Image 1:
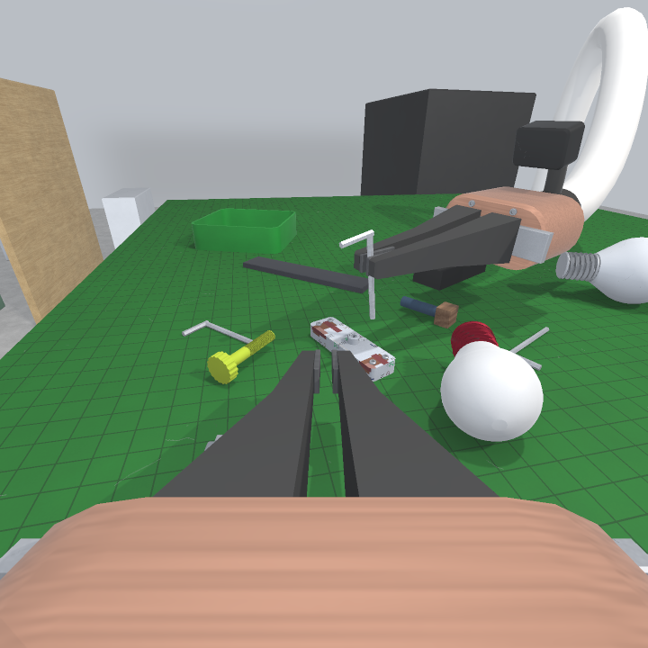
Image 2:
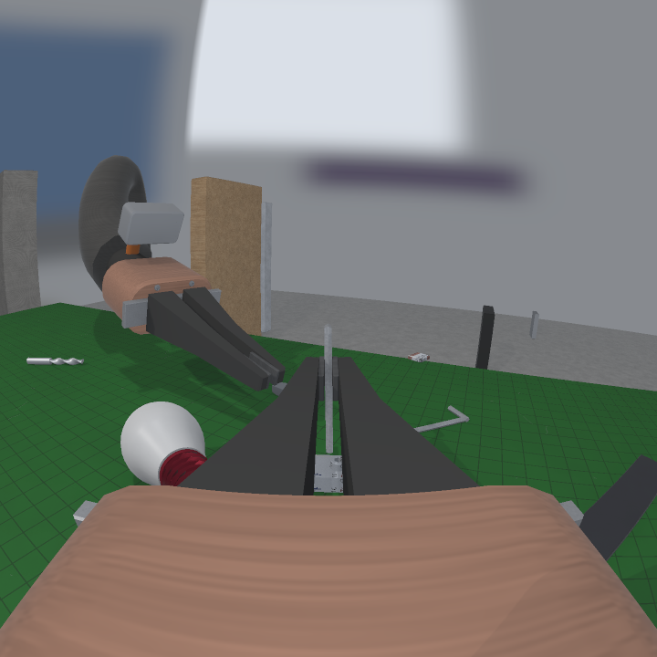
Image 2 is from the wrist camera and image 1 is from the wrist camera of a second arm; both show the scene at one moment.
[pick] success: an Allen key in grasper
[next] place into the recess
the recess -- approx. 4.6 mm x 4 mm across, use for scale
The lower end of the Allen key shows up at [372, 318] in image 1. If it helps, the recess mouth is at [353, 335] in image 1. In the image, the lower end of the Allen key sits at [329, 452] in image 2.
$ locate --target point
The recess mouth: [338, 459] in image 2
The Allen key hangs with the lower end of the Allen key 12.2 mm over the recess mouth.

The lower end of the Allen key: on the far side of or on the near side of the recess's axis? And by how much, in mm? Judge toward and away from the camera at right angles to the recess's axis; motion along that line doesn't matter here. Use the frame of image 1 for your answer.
Far side, 4.0 mm
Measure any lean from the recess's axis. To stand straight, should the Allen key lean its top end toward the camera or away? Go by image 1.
away
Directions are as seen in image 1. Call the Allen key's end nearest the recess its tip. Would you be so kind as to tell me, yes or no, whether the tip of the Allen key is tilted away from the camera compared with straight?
Yes
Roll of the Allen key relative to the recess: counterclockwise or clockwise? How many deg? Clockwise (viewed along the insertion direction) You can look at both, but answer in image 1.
Unclear from this view: probably between 30.0 degrees clockwise and 10.0 degrees counterclockwise. A closer look or another angle would help.
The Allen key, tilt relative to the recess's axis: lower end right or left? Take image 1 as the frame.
Right
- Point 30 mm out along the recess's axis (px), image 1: [355, 295]
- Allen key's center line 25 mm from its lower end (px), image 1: [371, 285]
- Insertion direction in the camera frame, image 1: [-0.01, 0.88, 0.47]
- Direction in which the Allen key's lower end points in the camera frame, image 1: [0.10, 0.81, 0.58]
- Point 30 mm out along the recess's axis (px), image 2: [340, 409]
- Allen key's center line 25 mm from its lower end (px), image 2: [328, 403]
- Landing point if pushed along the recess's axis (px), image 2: [328, 471]
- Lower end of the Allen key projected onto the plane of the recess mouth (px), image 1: [371, 334]
